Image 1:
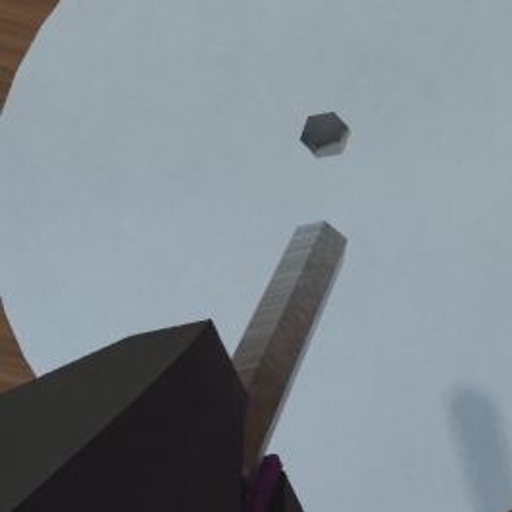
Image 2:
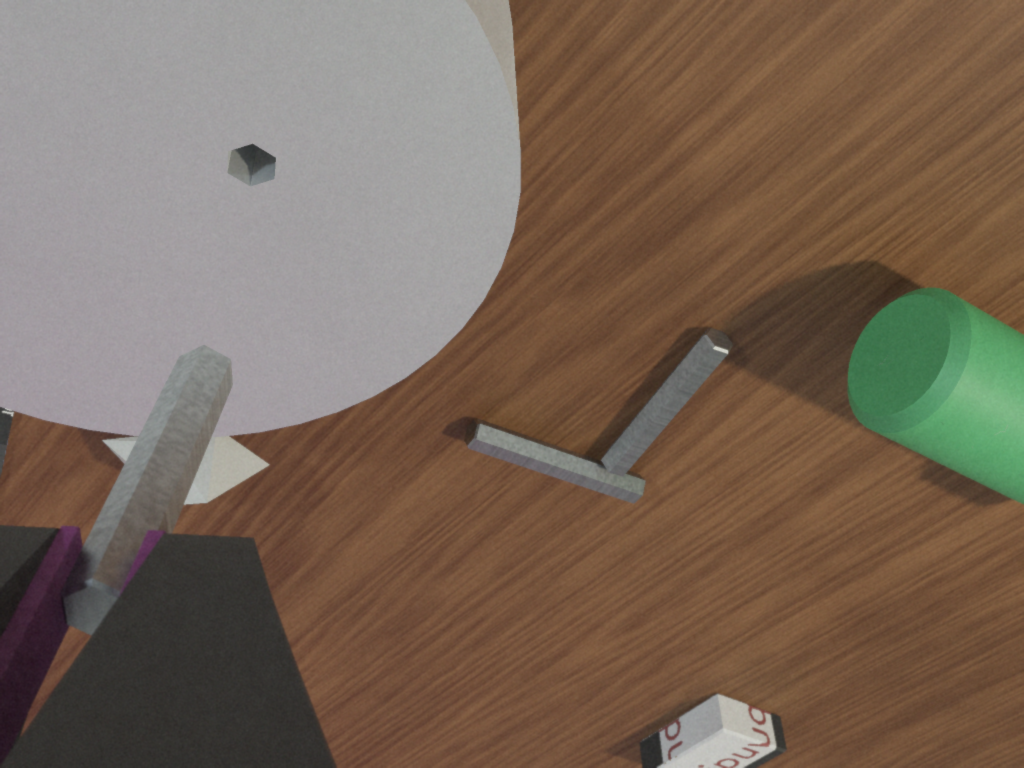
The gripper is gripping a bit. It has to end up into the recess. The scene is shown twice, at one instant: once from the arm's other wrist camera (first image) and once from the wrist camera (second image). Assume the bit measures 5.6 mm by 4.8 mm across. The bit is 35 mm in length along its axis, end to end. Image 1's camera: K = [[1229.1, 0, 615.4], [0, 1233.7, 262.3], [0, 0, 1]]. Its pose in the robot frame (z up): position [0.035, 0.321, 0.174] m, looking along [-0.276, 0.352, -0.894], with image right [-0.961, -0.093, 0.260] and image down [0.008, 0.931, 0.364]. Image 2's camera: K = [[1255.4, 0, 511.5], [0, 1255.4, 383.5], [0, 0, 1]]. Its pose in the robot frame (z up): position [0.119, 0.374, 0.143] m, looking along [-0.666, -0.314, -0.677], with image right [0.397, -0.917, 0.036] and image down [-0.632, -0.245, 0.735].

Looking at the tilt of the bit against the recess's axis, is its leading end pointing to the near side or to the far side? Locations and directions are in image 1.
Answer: near side
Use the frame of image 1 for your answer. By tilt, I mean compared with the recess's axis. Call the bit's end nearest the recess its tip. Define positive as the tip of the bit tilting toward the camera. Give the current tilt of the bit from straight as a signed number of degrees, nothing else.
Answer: 7
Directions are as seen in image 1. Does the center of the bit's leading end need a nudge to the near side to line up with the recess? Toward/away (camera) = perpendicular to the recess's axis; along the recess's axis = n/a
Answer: yes
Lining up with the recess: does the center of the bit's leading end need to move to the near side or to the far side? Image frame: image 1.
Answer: near side
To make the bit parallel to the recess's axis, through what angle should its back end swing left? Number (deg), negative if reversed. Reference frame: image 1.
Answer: -16
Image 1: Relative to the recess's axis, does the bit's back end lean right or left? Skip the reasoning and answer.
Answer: left
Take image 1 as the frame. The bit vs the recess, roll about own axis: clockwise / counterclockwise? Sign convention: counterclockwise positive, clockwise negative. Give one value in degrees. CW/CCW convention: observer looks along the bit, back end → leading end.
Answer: 8
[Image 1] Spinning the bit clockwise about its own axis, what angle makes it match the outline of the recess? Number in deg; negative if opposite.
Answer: 8
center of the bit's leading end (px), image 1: [320, 243]
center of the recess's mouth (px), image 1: [325, 135]
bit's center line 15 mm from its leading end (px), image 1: [282, 329]
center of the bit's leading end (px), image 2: [206, 369]
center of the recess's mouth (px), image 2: [251, 165]
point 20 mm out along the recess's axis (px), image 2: [231, 285]
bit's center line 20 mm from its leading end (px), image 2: [151, 491]
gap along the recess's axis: 34.0 mm
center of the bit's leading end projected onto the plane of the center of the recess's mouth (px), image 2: [245, 148]
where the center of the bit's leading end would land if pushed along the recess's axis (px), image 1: [308, 144]
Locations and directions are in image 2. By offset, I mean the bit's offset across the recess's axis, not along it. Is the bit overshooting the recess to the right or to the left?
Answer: left
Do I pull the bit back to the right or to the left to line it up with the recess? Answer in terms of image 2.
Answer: right
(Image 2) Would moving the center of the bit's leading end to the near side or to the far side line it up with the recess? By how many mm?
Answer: far side, 2.2 mm
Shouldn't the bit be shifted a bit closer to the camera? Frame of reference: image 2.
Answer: No
